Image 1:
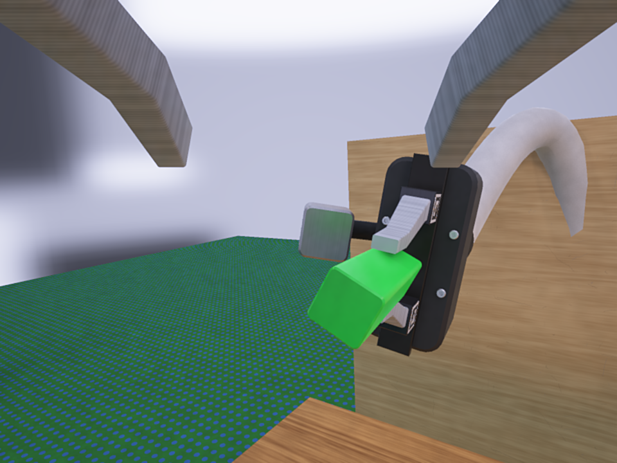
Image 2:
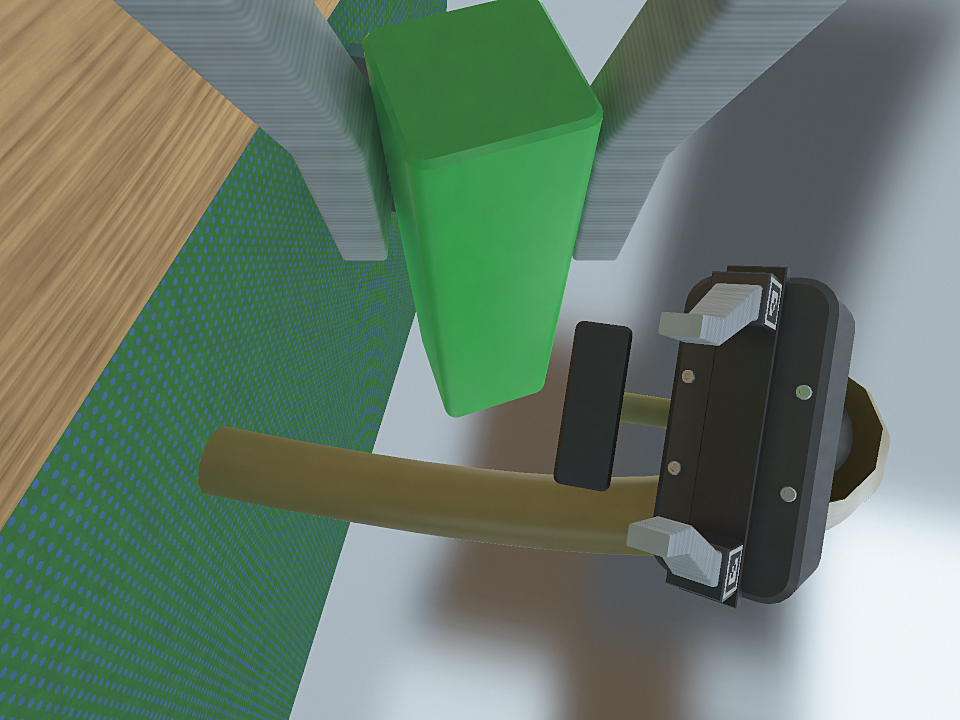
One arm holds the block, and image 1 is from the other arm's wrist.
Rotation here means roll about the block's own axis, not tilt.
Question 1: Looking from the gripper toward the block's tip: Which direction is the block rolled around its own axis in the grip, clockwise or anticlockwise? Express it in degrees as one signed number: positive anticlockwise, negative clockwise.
19

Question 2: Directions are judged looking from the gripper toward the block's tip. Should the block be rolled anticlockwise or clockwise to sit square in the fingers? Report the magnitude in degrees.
clockwise, 19 degrees

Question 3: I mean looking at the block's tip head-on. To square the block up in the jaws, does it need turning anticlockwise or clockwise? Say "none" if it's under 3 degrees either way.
anticlockwise

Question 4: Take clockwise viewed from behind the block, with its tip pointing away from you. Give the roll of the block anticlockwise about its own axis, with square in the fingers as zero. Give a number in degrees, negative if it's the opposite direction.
19
